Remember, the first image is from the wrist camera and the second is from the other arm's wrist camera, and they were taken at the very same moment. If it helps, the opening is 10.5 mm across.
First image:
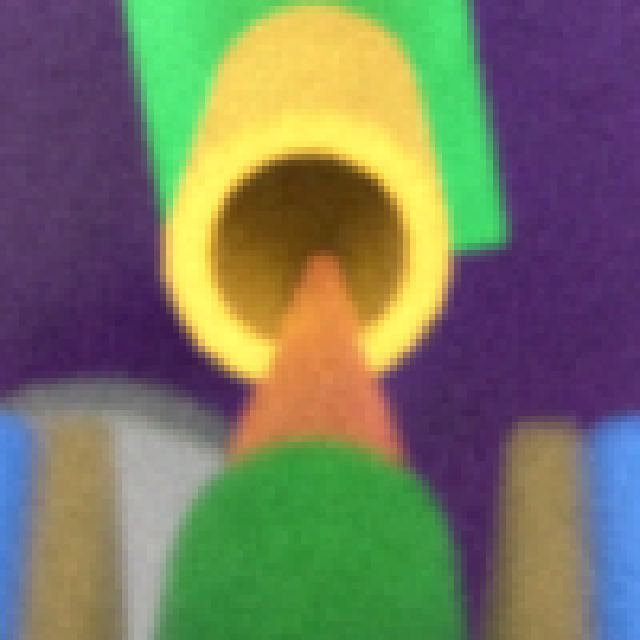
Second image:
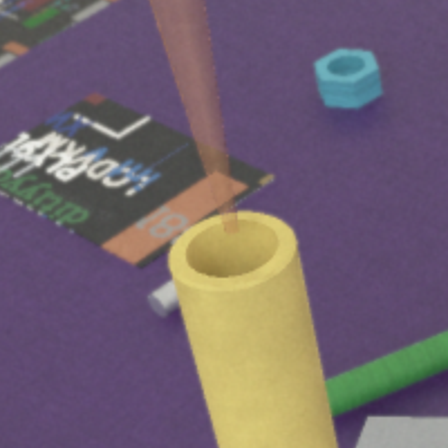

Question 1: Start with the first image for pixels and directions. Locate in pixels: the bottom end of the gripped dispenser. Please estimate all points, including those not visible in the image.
(322, 270)

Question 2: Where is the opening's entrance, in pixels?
(309, 251)

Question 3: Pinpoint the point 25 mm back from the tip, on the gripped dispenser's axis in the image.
(318, 388)

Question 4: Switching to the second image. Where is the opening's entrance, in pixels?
(232, 248)

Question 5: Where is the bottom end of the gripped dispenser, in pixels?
(232, 230)

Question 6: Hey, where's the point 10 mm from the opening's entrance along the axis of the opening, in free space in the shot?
(215, 175)

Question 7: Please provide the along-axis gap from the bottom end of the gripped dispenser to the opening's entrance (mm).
3

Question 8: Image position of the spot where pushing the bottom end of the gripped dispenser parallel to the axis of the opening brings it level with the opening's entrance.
(236, 250)

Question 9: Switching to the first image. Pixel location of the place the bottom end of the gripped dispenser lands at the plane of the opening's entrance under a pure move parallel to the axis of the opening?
(322, 259)

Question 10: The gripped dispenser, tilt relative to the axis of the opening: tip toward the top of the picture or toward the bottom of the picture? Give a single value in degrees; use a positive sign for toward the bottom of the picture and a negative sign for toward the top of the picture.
0

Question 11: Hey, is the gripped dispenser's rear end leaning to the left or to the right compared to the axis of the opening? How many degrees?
0°

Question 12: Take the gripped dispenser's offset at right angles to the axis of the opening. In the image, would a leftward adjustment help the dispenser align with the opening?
Yes
